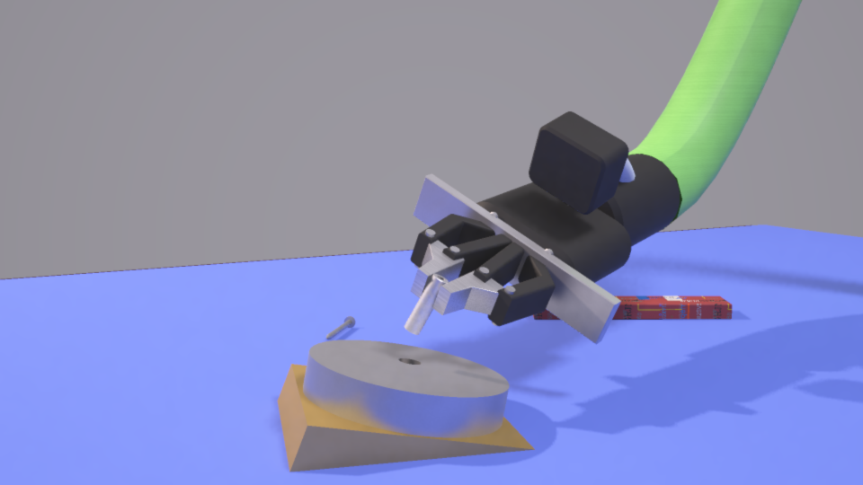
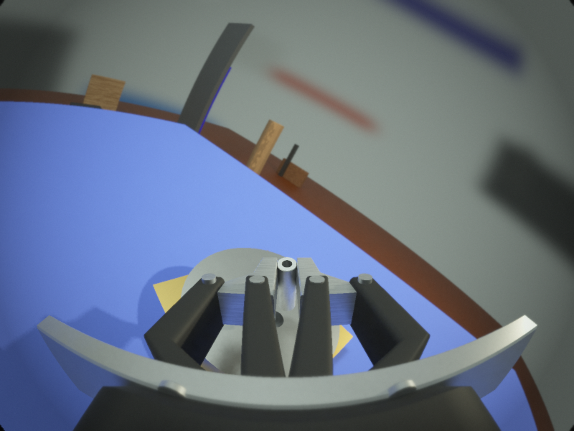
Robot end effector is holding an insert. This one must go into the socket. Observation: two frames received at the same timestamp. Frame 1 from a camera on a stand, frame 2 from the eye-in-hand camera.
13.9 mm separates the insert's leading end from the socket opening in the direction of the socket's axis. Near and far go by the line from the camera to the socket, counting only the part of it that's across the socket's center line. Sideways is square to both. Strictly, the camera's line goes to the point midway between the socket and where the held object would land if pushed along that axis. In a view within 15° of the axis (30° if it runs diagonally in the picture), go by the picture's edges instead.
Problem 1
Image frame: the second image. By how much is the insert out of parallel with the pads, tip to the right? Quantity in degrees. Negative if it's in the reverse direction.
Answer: 0

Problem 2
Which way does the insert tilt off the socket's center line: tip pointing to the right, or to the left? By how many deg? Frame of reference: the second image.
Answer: 18° right

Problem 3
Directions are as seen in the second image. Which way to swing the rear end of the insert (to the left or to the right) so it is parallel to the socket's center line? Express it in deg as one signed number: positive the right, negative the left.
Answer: +18

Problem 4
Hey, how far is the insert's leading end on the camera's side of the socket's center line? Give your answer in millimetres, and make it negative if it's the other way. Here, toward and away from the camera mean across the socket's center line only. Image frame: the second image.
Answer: -1

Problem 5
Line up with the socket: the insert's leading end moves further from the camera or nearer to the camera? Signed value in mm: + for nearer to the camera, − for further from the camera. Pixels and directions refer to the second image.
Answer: +1

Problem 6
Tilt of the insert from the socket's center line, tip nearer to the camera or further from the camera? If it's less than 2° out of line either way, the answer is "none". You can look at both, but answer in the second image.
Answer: further

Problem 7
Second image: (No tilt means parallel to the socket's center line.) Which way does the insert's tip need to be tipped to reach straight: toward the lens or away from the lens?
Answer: Toward the lens, by 11°.
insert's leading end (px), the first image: (411, 330)
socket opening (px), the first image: (409, 361)
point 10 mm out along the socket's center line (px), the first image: (413, 339)
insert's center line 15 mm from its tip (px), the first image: (427, 301)
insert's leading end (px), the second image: (286, 304)
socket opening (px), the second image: (274, 318)
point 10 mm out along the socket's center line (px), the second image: (280, 308)
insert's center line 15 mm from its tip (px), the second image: (286, 284)
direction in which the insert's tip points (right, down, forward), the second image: [0.00, 0.84, 0.54]
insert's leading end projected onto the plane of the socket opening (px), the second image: (277, 318)
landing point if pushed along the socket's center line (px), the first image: (406, 360)

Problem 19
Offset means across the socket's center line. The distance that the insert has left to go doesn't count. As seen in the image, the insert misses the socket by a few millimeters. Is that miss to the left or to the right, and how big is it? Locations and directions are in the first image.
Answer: To the left, 2 mm

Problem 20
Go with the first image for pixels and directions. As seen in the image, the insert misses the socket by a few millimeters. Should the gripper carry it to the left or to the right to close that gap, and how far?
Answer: To the right, 2 mm

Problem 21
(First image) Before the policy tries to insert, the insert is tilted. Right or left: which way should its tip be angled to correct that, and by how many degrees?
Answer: Right, 18 degrees

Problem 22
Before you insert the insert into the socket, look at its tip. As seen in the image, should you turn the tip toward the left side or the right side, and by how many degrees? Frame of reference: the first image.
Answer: The right side, 18 degrees

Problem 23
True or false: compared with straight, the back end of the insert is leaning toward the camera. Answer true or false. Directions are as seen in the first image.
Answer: true
